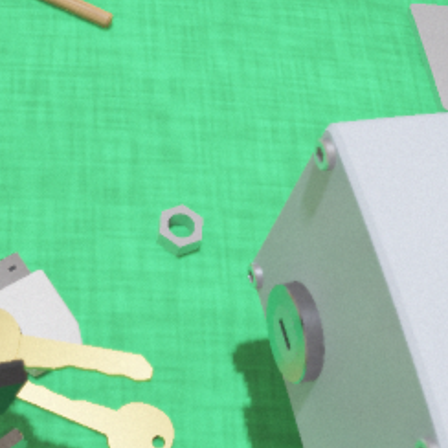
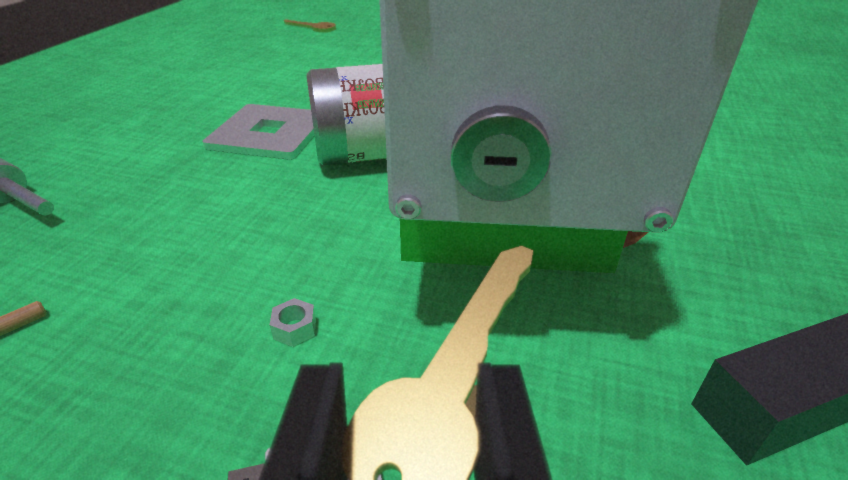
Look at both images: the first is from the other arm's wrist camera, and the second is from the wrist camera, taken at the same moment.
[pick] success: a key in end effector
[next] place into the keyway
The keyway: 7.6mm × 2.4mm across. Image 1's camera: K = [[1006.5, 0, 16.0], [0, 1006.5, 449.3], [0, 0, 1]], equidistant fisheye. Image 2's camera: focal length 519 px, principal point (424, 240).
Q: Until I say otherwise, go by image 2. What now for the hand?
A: Swing the key's tail end 28° right and 9° to the near side, pivoting on its tip. Move the key 3.6 mm left and 0.8 mm to the near side. Then slide it straight in.
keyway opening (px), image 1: (284, 334)
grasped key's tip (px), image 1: (151, 375)
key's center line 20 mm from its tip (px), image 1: (64, 359)
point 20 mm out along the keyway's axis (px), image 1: (203, 349)
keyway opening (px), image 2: (500, 161)
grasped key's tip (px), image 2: (526, 251)
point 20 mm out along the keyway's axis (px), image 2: (503, 209)
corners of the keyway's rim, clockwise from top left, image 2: (484, 155), (517, 157), (516, 166), (483, 164)
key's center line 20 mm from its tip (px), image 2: (475, 337)
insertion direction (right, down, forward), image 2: [0.08, -0.61, 0.79]
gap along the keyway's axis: 33.1 mm
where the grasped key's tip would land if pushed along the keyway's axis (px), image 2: (516, 162)
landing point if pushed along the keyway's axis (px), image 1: (289, 349)
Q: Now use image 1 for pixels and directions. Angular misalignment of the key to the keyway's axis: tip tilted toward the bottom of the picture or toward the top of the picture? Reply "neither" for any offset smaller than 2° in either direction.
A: down
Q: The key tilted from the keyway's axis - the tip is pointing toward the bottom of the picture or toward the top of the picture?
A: down
